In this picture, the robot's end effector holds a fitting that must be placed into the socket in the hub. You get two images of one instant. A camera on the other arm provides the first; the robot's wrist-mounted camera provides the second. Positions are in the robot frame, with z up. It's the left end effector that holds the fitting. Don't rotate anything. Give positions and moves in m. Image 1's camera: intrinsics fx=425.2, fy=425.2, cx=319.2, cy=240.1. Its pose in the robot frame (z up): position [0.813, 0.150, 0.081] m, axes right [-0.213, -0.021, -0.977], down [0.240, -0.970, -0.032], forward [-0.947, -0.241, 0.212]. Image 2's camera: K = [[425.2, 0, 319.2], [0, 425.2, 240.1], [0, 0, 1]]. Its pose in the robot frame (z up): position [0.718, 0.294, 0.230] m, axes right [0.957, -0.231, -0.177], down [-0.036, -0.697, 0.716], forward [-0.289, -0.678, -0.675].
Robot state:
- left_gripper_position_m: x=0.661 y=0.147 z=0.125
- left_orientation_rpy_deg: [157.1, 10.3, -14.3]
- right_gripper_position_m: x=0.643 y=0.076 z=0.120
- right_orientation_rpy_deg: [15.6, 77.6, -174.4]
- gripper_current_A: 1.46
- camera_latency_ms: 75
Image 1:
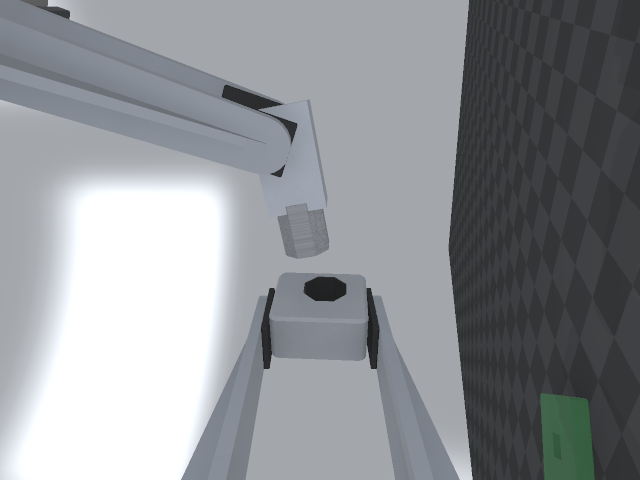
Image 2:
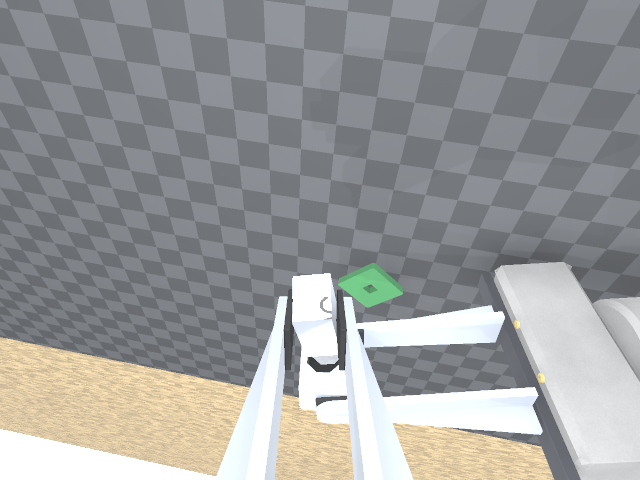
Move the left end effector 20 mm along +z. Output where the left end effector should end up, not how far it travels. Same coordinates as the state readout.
x=0.661 y=0.147 z=0.145
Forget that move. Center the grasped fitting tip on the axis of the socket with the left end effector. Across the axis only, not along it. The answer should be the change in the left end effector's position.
x=-0.003 y=0.000 z=-0.006
